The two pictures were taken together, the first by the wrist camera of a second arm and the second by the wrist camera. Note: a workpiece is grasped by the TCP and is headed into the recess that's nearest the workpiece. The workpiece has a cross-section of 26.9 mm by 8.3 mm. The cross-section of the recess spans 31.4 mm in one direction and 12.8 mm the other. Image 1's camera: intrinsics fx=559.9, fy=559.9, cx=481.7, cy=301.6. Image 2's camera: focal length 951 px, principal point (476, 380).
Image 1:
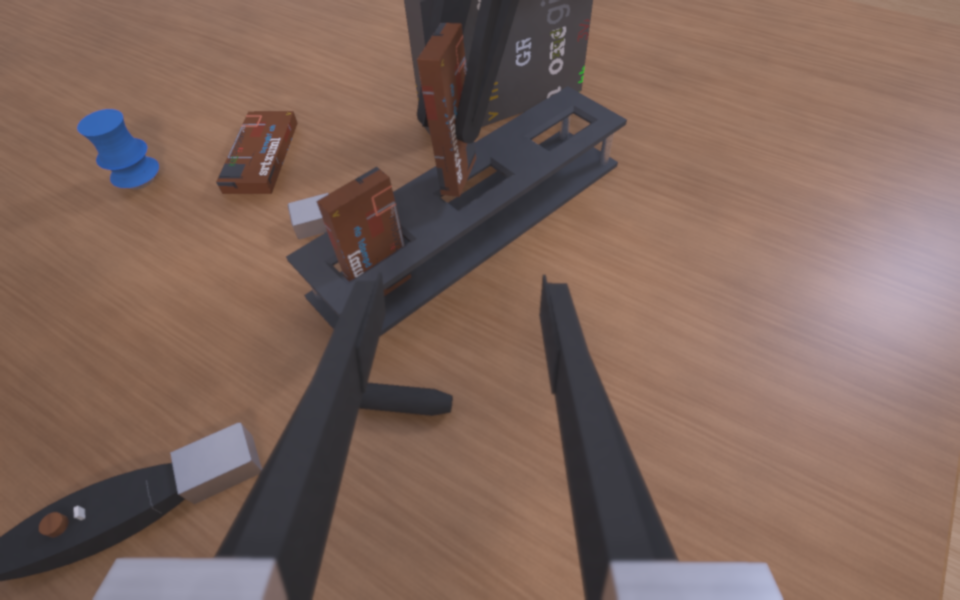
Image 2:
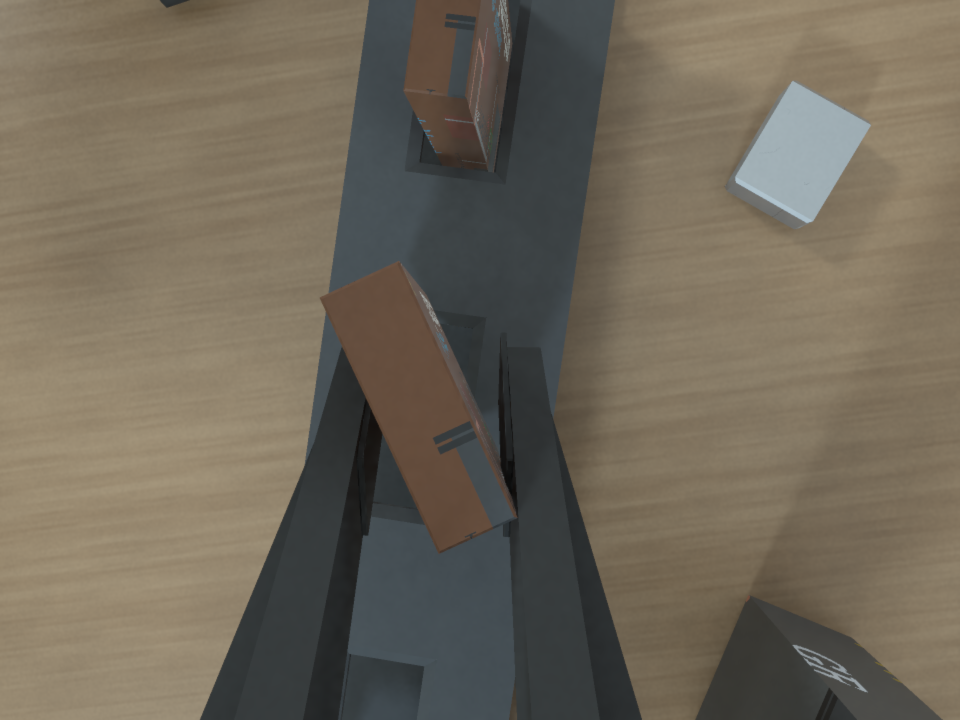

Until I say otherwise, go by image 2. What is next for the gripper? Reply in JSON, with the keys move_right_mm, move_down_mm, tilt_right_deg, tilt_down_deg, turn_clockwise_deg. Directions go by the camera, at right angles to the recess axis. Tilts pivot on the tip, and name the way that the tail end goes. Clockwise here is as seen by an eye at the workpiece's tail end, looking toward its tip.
{"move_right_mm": -3.7, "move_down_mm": 5.7, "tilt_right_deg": -5, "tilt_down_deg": -1, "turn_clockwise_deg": 33}
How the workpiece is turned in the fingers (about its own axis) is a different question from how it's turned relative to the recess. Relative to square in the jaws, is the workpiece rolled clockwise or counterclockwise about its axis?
counterclockwise
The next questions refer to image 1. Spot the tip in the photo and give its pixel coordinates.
(459, 176)
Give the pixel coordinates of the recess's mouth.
(474, 183)
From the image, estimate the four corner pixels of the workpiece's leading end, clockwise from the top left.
(459, 157), (476, 158), (459, 197), (441, 195)
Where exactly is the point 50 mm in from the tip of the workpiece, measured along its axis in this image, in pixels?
(443, 68)
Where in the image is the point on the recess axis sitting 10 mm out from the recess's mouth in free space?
(473, 166)
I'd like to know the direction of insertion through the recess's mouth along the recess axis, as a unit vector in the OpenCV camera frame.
[0.03, 0.58, 0.81]
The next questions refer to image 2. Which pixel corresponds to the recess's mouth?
(420, 416)
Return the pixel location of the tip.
(438, 383)
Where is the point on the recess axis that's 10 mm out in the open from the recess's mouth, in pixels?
(412, 420)
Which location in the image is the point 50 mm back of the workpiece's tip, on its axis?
(424, 401)
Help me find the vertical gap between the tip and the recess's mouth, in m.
0.006 m
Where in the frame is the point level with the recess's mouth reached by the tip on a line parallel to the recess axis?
(442, 382)
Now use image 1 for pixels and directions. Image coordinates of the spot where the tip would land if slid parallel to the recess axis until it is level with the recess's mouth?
(460, 187)
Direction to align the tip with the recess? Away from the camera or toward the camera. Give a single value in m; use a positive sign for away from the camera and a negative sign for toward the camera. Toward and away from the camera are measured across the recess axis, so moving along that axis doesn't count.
0.002
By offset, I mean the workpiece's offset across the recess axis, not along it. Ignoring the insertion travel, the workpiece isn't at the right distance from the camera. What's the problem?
It's too close to the camera.
